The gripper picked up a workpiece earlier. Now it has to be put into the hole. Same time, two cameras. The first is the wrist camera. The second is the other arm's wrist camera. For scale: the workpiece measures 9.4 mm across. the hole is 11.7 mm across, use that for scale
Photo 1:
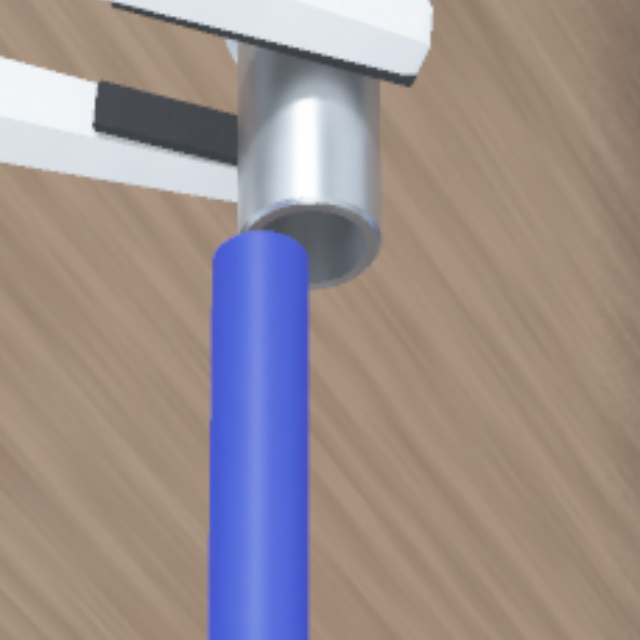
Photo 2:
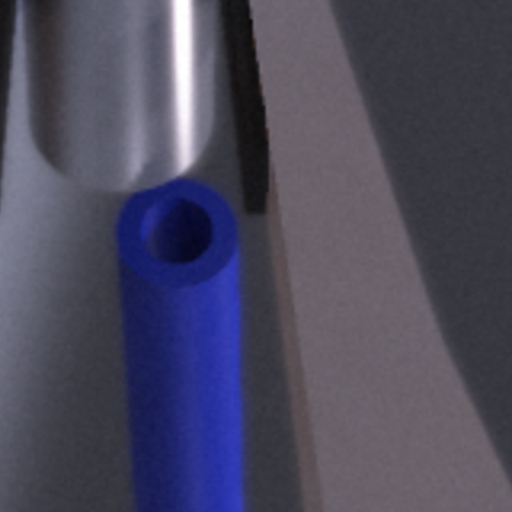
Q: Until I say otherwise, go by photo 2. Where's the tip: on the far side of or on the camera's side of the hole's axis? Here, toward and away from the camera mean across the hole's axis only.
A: Camera's side
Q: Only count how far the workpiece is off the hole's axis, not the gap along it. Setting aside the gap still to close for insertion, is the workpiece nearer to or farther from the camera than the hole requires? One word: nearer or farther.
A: nearer
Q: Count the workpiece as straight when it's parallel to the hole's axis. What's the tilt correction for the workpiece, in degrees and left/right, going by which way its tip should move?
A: 2° right
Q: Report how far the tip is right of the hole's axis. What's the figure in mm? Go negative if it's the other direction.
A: 4.4
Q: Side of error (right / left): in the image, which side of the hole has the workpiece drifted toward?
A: Right
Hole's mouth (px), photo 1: [309, 249]
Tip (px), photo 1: [260, 264]
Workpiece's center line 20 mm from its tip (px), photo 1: [259, 457]
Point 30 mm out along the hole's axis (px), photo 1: [310, 532]
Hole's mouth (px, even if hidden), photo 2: [120, 114]
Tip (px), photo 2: [176, 230]
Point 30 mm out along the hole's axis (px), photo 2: [123, 359]
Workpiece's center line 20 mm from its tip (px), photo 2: [183, 399]
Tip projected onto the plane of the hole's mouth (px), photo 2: [177, 181]
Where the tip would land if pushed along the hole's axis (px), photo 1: [260, 213]
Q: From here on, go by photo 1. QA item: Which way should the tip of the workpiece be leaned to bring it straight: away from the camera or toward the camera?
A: The tip should be leaned 2° toward the camera.
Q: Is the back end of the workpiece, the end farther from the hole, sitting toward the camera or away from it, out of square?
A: Toward the camera
